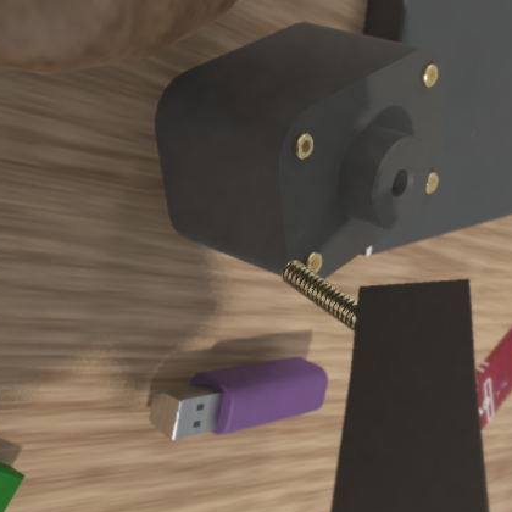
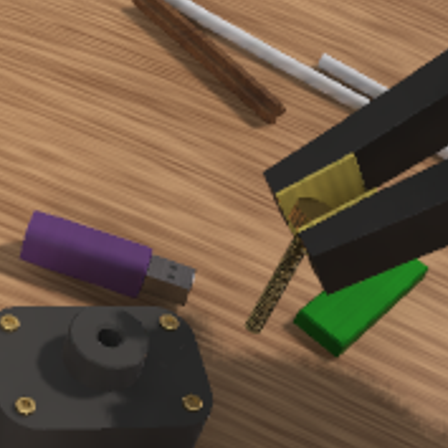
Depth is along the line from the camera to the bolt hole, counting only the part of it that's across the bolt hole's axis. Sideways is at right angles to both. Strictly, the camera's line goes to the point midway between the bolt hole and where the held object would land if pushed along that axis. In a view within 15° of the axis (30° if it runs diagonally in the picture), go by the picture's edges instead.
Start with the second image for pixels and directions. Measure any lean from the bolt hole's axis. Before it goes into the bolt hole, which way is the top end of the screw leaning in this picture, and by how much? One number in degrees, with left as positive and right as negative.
-5°
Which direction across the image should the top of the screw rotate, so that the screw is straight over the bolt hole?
Left
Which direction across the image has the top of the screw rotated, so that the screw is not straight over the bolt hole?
Right
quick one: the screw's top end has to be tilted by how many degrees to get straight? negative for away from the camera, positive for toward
+10°
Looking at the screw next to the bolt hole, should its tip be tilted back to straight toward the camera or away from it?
Its tip should be tilted back away from the camera.
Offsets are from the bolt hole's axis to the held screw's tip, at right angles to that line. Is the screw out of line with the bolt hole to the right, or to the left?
right
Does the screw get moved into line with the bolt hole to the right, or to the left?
left
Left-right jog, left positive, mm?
27 mm
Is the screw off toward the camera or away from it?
away
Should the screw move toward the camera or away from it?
toward
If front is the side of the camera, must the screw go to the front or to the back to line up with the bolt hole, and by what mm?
To the front, 16 mm.
